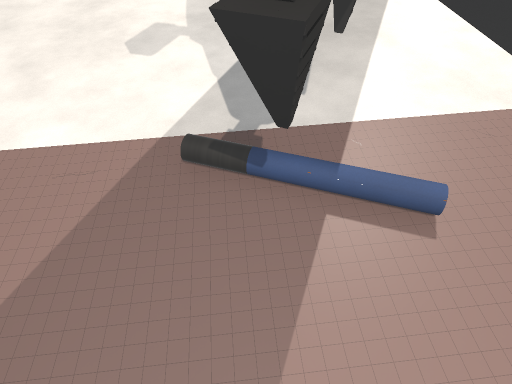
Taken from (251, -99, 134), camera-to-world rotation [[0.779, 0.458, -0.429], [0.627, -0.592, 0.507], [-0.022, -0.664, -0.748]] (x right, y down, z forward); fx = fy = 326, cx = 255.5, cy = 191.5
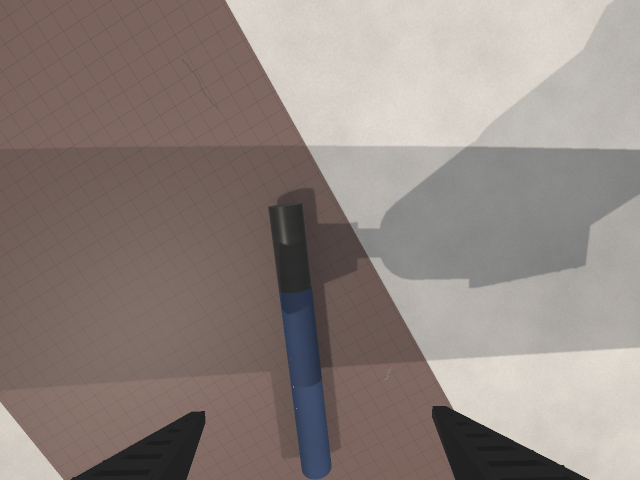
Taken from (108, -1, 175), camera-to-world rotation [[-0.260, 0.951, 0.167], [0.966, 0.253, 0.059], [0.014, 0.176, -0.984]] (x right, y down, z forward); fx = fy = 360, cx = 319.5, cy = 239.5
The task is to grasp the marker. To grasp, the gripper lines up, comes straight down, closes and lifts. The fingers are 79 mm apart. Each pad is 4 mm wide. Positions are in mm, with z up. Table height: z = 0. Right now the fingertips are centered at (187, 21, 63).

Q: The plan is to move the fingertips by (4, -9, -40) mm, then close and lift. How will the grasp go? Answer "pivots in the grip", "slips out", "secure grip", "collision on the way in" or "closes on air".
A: closes on air

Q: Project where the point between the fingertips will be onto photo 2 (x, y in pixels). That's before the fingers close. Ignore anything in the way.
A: (296, 360)

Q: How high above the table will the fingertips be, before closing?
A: 23 mm
